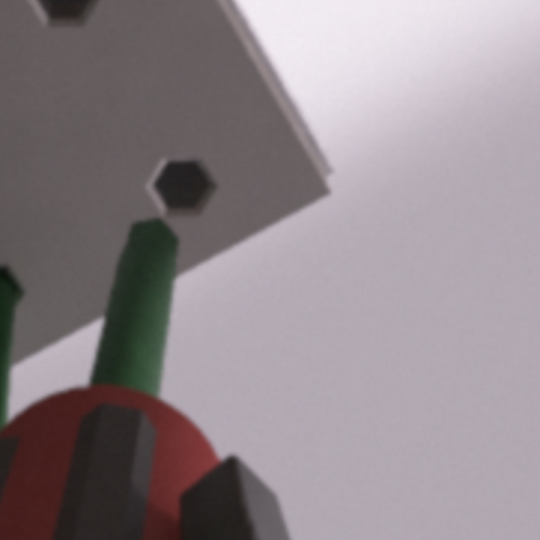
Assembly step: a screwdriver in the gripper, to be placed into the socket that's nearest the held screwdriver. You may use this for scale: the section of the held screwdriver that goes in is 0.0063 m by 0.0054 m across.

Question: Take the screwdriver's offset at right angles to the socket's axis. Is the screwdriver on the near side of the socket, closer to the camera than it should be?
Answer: Yes

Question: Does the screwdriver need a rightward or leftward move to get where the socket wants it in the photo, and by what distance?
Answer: Rightward, 4.1 mm

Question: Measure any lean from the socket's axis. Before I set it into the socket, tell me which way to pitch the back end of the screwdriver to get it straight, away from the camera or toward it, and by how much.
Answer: Away from the camera by 8.8°

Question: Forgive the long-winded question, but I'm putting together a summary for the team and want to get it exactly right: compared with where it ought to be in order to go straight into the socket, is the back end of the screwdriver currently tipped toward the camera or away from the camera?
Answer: Toward

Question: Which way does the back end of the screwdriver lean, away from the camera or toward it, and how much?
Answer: Toward the camera, 8.8 degrees.

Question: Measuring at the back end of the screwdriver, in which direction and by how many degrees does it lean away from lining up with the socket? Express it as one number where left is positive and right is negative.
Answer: +3.8°

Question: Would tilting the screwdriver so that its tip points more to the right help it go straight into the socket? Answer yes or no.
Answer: no

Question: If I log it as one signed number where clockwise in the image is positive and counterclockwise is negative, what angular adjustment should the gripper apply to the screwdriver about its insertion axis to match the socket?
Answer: 11.7°
